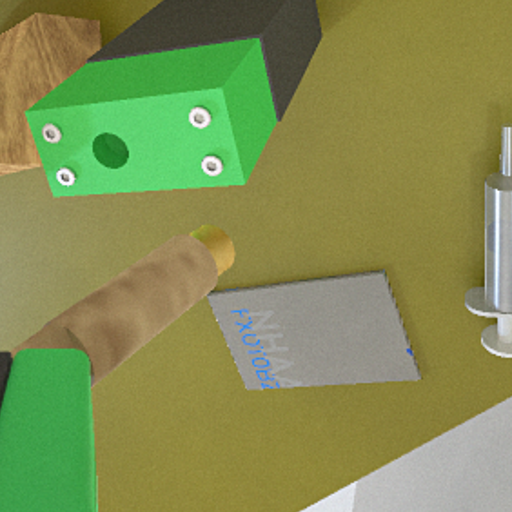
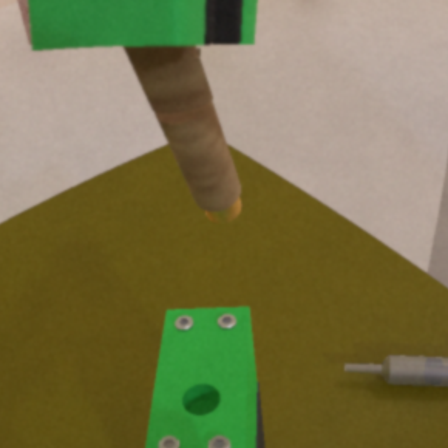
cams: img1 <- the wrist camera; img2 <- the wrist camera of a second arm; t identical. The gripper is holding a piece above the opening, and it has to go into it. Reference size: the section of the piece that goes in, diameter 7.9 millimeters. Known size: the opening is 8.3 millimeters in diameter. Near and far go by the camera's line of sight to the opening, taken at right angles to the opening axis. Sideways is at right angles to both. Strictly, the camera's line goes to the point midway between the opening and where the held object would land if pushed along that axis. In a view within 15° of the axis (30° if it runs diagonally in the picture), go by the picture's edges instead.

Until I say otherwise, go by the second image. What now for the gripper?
Swing the piece's tail end 9 degrees to the right and 18 degrees away from the viewer, pivoting on its tip. Move the piece 11.6 mm to the left and 28.5 mm toward the viewer. Then slide it straight in.

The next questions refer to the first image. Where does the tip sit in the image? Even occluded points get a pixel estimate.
(215, 246)

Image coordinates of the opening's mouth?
(110, 151)

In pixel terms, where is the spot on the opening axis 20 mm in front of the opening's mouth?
(66, 199)

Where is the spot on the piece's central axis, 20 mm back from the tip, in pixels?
(132, 308)

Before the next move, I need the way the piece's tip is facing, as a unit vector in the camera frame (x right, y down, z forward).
[0.64, -0.31, 0.71]

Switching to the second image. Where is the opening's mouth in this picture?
(201, 399)

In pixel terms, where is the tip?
(223, 208)

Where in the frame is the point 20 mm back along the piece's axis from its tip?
(200, 149)

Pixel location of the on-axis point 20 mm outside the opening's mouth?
(186, 338)

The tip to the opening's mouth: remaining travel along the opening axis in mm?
27.6 mm

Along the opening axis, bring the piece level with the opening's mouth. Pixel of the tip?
(235, 298)

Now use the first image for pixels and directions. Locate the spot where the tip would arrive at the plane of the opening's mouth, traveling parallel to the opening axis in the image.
(255, 167)
